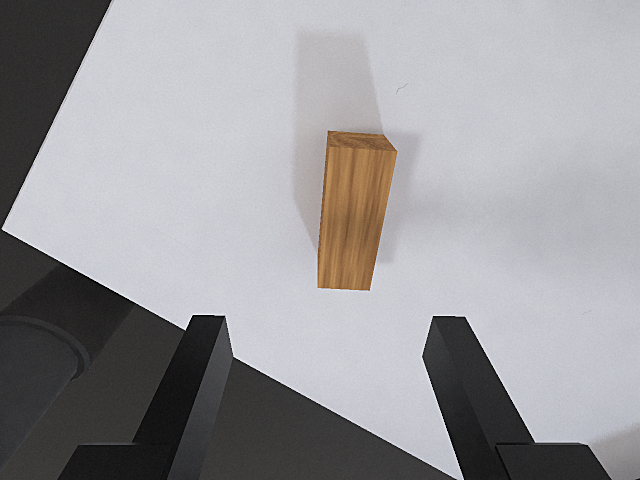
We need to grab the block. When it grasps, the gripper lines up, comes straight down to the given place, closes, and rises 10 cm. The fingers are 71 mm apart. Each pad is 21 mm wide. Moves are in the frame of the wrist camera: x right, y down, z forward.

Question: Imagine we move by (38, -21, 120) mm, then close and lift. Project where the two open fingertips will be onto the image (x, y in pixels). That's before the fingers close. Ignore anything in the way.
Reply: (327, 257) and (422, 258)

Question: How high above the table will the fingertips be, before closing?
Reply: 16 mm

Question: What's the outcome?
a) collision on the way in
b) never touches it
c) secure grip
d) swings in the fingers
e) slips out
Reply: a

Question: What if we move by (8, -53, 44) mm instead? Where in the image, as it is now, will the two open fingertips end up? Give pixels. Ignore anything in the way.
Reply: (270, 203) and (411, 204)

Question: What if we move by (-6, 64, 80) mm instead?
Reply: (257, 399) and (372, 399)
